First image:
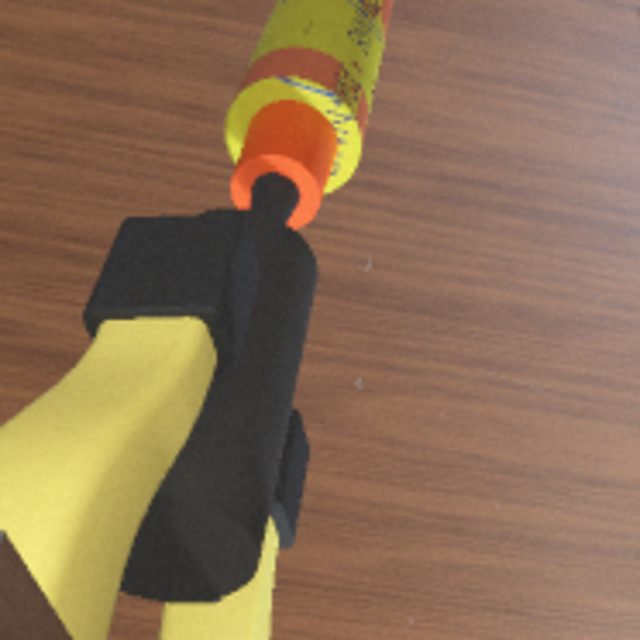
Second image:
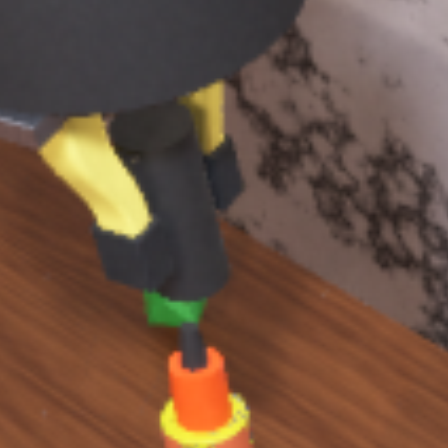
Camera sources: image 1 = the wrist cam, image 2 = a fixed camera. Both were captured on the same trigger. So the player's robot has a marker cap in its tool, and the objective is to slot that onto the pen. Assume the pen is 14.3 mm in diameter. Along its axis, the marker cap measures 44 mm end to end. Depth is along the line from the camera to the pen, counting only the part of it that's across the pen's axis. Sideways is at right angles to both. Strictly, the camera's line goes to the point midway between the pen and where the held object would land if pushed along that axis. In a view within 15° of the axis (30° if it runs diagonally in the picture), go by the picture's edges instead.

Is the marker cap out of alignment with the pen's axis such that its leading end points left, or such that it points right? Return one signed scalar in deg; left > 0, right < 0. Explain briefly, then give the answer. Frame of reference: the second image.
Leading end at (191, 276)
30 mm back along its center line: (164, 175)
If it were straight, that would be at (173, 168)
The difference has a component of 10.0 px left
At about 4.51 px/mm, that's 10.0 / 4.51 = 2.2 mm
Its rear end leans asin(2.2 / 30) = 4° that way, so its leading end points right
Answer: -4
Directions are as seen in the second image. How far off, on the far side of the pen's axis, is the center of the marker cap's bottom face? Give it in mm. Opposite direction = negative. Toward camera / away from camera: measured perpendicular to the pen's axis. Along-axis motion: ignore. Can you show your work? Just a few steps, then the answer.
The second image: leading end at (191, 276), pen at (189, 326)
The first image: leading end at (245, 264), pen at (263, 233)
Let g be the gap along the axis, d the offset away from the second image's camera, and s the offset to the right in the second image
s ≈ 2.5 mm
In the second image it looks 11.4 mm out along the axis: 0.8 g + 0.6 d = 11.4
In the first image it looks -0.9 mm across the axis (right is positive): -0.9 d + 0.44 s = -0.9
Solving: g = 12.6 mm, d = 2.2 mm
Answer: 2.2
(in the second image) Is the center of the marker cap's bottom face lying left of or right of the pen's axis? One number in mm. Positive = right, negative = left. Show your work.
Leading end at (191, 276), pen at (189, 326)
Gap along the axis ≈ 12.5 mm
Pushed straight on, it lands at (198, 319)
Its miss has a component of 10.7 px right
Scale that way ≈ 4.26 px/mm
Offset = 10.7 / 4.26 = 2.5 mm
Answer: 2.5
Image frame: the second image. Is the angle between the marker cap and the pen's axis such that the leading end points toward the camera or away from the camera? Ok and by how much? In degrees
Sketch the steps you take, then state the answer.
Leading end at (191, 276)
30 mm back along its center line: (164, 175)
If it were straight, that would be at (173, 168)
The difference has a component of 5.1 px toward the camera
At about 2.52 px/mm, that's 5.1 / 2.52 = 2.0 mm
Its rear end leans asin(2.0 / 30) = 4° that way, so its leading end points away from the camera
Answer: Away, 4°
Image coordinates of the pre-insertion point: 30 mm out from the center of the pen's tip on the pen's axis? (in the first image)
(218, 372)
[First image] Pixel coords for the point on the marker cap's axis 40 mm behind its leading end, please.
(173, 518)
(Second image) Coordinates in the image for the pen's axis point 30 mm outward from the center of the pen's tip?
(170, 221)
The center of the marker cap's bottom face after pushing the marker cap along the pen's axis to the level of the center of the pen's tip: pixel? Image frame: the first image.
(262, 212)
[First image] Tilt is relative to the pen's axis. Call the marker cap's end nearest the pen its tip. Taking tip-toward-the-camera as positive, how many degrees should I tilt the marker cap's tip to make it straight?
-5 degrees
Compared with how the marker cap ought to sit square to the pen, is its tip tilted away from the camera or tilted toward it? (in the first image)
Toward it
